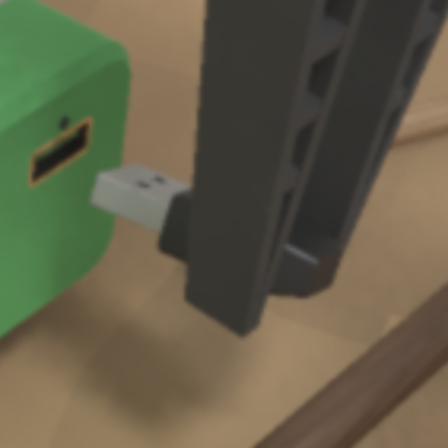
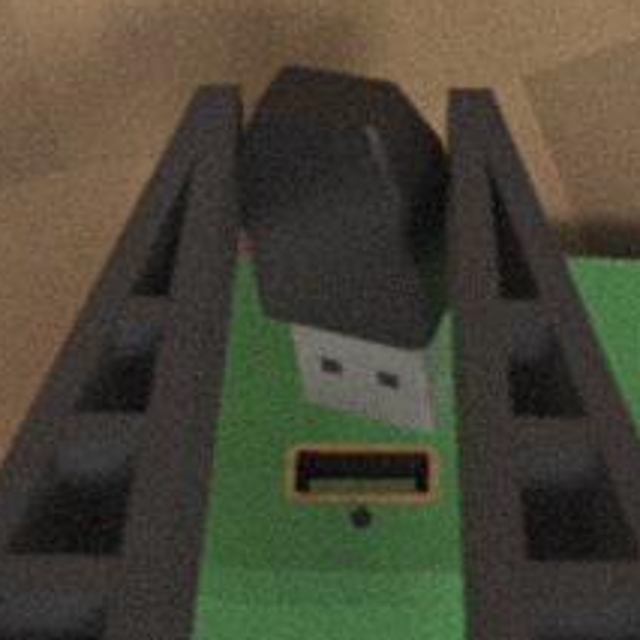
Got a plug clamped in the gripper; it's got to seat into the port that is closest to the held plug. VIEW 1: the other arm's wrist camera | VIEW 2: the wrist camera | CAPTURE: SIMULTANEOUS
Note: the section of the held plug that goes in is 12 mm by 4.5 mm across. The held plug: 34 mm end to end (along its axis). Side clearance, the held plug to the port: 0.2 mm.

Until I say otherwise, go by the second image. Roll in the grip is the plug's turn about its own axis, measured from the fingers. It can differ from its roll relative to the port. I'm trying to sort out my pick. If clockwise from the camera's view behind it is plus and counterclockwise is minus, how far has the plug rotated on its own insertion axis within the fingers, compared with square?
23°
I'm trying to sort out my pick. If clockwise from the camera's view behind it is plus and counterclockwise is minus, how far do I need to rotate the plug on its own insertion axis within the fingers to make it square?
-23°
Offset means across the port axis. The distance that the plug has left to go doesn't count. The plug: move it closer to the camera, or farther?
Farther
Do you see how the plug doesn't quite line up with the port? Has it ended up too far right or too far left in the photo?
It's ended up too far right.
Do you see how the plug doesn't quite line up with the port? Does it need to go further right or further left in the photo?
It needs to go further left.
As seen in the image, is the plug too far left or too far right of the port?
Too far right
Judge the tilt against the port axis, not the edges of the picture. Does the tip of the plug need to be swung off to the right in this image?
No.
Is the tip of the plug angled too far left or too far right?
Too far right
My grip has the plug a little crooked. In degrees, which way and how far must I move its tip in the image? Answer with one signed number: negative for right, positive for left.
7°
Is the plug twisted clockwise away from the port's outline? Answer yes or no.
Yes
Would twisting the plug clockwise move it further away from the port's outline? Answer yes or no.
Yes
